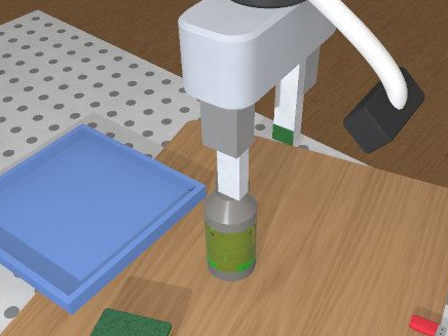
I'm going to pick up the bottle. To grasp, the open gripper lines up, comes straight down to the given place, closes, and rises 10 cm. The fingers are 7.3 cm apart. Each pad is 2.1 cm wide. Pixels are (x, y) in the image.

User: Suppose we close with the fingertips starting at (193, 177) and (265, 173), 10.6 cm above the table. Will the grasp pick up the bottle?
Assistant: No.
